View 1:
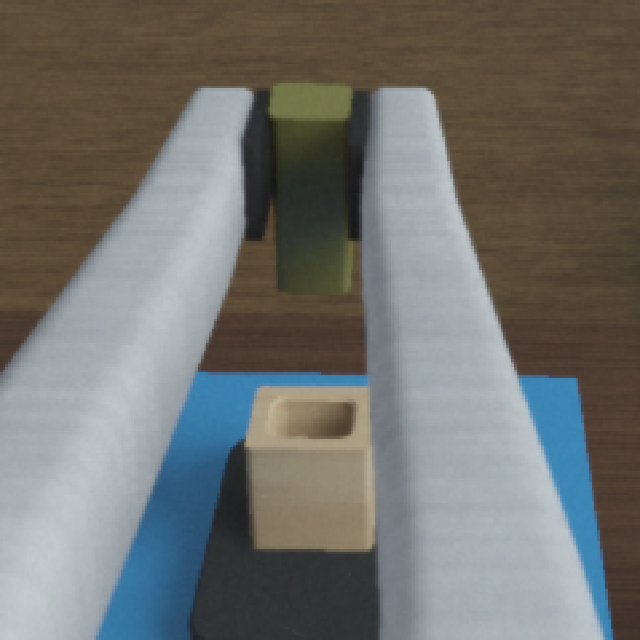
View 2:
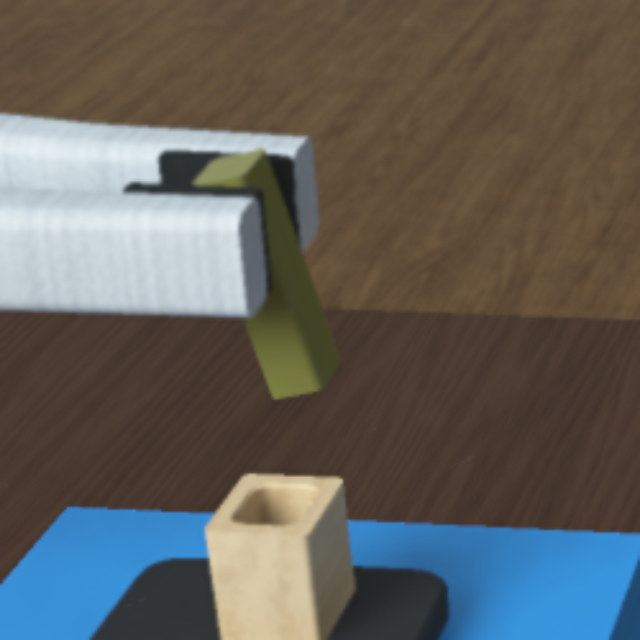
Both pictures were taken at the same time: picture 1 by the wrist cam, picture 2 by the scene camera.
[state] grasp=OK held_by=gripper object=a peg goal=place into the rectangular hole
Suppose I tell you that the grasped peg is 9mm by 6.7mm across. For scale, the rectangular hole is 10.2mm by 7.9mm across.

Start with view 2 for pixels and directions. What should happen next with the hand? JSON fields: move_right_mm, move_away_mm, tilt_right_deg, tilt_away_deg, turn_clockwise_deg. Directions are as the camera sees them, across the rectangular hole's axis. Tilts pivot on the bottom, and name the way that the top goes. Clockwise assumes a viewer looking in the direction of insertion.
{"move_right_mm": -5.6, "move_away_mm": 2.4, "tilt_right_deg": 13, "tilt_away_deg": -3, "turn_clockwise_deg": 1}

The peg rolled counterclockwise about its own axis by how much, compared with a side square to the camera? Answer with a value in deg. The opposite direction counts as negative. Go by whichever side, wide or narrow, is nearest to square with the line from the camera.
-24

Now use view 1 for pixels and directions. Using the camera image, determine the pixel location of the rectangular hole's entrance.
(312, 417)

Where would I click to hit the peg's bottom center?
(314, 274)

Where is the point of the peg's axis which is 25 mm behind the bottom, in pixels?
(311, 112)

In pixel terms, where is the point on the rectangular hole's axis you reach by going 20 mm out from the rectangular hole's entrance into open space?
(306, 278)

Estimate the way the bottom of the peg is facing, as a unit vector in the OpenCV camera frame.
[-0.03, 0.80, 0.60]

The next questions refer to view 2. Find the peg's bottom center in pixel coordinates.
(307, 378)

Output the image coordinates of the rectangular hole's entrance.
(275, 503)

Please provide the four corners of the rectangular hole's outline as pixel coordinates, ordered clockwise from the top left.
(257, 483), (319, 486), (293, 524), (229, 521)

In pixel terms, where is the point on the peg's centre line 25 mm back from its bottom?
(233, 180)

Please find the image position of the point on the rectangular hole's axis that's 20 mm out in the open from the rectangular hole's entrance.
(255, 351)

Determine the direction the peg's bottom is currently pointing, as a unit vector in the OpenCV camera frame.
[0.26, 0.85, 0.46]

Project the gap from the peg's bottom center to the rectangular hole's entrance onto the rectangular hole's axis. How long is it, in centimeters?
1.70 cm

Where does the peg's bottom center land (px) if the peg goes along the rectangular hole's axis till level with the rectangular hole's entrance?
(322, 507)

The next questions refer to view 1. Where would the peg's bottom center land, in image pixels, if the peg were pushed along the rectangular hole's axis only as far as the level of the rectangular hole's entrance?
(318, 388)
